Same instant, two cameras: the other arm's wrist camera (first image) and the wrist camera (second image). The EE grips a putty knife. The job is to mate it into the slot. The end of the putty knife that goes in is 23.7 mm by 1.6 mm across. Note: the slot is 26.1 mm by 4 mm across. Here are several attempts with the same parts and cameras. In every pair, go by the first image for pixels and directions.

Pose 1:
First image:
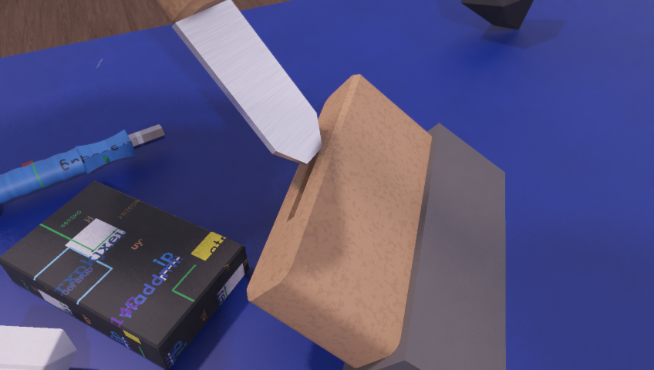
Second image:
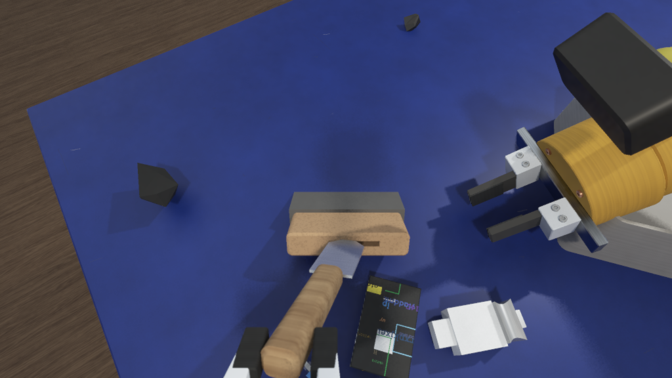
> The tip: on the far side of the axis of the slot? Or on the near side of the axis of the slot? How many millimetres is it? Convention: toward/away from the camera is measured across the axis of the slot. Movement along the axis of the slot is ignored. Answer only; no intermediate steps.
3.5 mm to the far side

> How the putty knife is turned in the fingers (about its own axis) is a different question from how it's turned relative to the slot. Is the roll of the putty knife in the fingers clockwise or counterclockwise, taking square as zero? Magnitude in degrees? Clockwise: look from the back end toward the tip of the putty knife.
0.9° clockwise

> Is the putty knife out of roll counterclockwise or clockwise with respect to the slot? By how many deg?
0.0°

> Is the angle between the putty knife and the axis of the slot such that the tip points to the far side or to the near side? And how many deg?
5.9° to the near side

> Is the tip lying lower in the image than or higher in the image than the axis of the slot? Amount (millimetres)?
7.8 mm higher

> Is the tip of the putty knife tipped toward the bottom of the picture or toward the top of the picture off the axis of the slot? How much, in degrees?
14.7° down
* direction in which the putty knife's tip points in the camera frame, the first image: [0.60, 0.78, 0.19]
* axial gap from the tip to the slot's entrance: 1.4 mm

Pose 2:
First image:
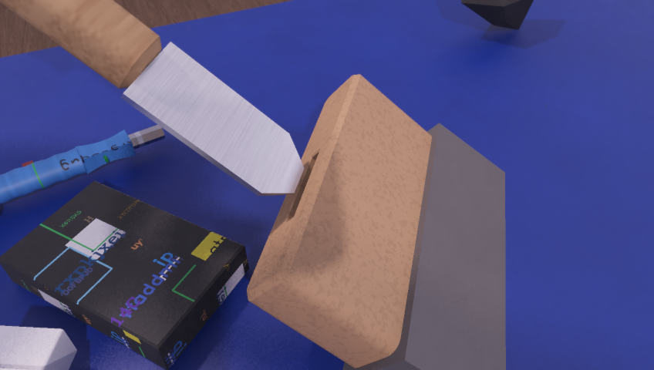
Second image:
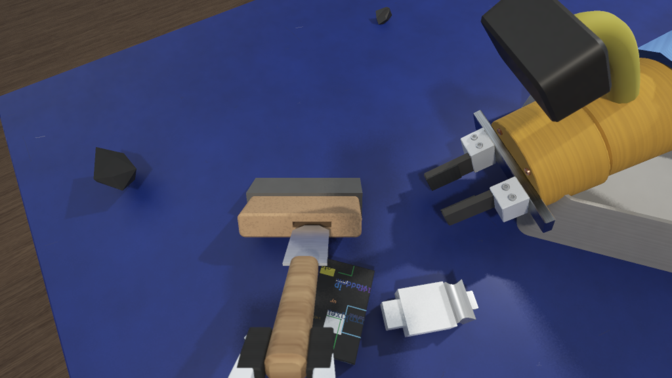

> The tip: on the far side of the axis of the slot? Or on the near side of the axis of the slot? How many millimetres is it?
0.0 mm

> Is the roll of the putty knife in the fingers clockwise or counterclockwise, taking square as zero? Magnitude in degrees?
0.0°

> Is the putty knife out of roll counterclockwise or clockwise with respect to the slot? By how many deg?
0.0°

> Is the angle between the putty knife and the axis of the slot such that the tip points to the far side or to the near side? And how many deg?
0.0°

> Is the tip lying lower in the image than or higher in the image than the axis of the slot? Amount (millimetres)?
0.0 mm

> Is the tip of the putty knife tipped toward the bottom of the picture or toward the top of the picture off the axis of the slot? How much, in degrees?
0.0°
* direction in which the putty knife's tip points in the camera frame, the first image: [0.76, 0.58, 0.30]
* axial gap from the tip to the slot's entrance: 1.5 mm
